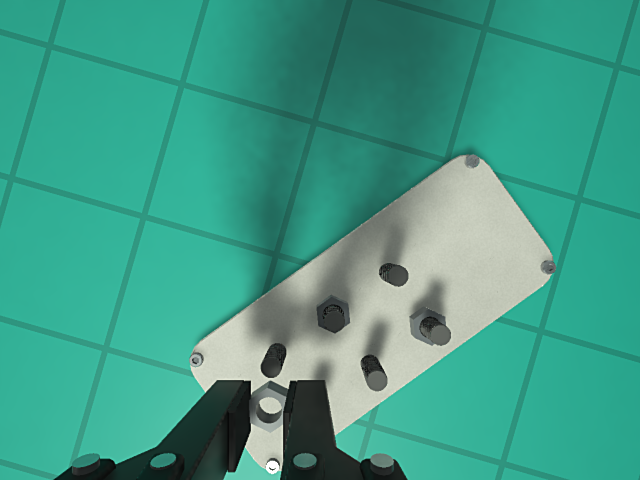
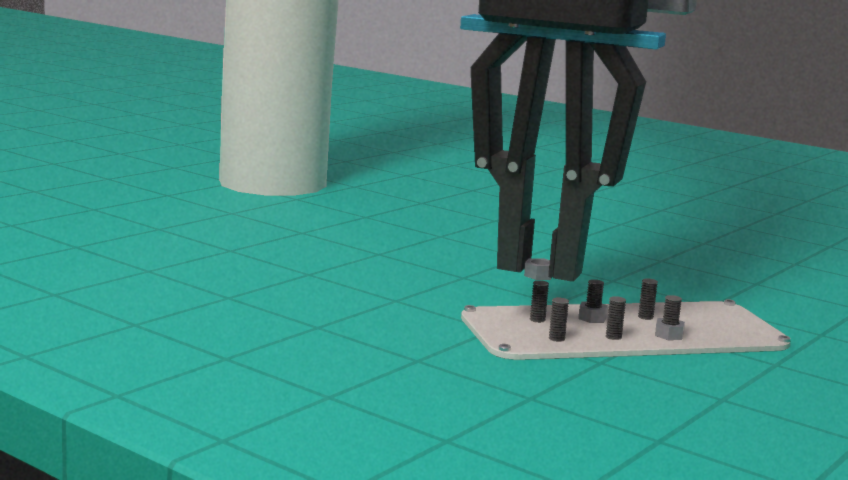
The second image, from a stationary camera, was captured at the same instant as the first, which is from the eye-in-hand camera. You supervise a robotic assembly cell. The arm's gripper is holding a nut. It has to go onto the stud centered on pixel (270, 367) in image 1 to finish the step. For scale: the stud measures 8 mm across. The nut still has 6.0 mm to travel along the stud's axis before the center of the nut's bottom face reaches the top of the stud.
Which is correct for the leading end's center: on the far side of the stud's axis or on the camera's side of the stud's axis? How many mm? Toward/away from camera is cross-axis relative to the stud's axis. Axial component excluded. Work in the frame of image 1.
8.6 mm to the far side

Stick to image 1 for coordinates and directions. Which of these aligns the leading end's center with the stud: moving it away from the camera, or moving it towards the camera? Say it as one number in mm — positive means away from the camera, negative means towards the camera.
-8.6

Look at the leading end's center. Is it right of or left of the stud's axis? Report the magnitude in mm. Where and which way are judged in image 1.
4.3 mm right

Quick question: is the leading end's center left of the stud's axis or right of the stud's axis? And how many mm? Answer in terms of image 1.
4.3 mm right

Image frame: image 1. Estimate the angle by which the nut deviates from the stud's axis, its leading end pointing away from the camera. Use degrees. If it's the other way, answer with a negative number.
0

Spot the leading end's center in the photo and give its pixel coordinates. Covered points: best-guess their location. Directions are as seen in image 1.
x=271, y=401

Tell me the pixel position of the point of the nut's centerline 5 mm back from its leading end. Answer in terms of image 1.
x=269, y=407

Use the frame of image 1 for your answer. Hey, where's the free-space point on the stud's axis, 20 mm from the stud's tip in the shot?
x=261, y=390

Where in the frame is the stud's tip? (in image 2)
x=541, y=282

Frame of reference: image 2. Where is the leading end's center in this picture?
x=539, y=275

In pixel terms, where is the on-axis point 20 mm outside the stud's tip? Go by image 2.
x=544, y=242

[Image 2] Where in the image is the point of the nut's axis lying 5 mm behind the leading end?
x=539, y=265

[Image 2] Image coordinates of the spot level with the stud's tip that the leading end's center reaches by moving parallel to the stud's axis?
x=537, y=288

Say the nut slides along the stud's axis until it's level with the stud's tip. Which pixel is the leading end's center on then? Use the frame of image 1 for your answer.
x=274, y=393

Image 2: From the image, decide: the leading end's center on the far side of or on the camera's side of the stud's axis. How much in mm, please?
9.5 mm to the camera's side

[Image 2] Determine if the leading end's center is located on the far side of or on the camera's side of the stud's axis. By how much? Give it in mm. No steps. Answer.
9.5 mm to the camera's side
